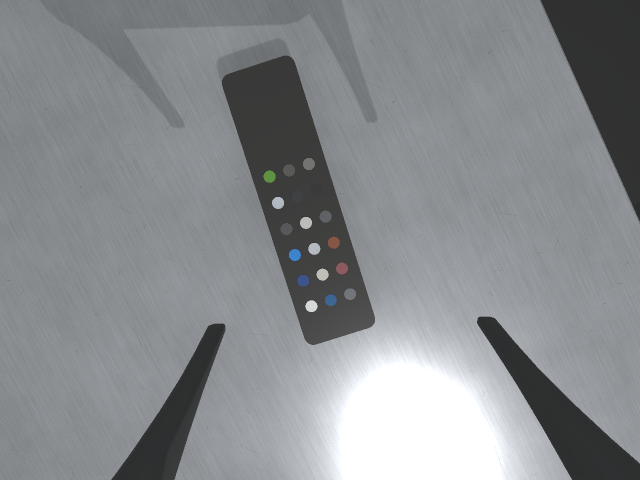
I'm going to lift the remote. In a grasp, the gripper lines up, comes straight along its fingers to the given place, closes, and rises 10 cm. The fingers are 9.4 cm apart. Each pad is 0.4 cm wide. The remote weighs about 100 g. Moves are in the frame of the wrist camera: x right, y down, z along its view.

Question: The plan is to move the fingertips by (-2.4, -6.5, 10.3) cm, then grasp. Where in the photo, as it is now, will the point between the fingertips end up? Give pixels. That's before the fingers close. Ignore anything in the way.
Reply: (299, 184)

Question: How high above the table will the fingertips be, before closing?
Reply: 0.7 cm

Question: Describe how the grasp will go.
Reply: It's held firmly, and lifts cleanly.
